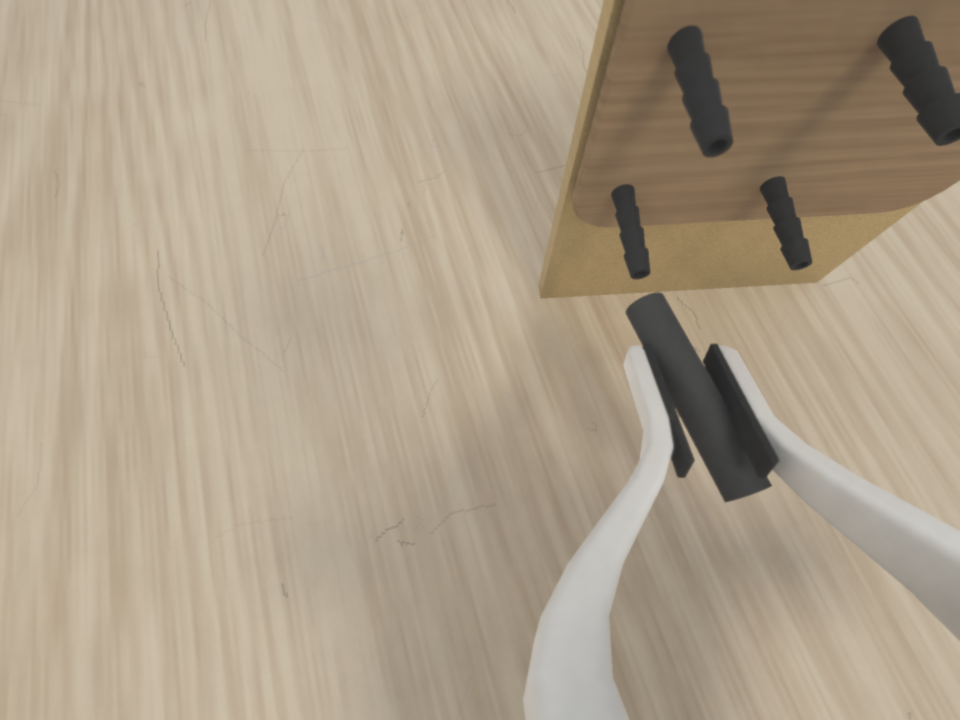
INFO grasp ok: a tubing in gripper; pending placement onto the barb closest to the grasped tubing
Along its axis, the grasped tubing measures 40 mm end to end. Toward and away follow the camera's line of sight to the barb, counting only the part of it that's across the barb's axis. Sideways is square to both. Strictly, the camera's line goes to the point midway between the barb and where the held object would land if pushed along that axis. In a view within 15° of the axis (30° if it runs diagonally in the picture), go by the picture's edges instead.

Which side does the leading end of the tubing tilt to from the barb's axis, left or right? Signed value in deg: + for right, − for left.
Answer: -14.9

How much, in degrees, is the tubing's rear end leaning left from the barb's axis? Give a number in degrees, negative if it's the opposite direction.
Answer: -14.9

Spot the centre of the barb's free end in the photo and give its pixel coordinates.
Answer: [640, 274]

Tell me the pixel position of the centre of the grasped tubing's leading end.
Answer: [643, 303]

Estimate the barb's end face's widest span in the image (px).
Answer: 21 px

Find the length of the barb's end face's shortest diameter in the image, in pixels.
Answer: 9 px

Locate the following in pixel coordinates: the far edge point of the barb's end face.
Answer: [641, 278]

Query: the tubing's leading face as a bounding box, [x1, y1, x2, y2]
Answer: [624, 291, 662, 313]

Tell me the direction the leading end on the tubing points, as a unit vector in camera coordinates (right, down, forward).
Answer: [-0.33, -0.88, 0.35]

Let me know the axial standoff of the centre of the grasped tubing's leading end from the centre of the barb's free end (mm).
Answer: 6.1 mm

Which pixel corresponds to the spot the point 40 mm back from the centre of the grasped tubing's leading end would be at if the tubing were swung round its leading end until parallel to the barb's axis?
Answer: [686, 507]

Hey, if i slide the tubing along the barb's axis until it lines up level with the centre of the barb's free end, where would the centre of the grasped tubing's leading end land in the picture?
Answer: [638, 277]

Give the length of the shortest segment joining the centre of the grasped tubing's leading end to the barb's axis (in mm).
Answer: 1.1 mm
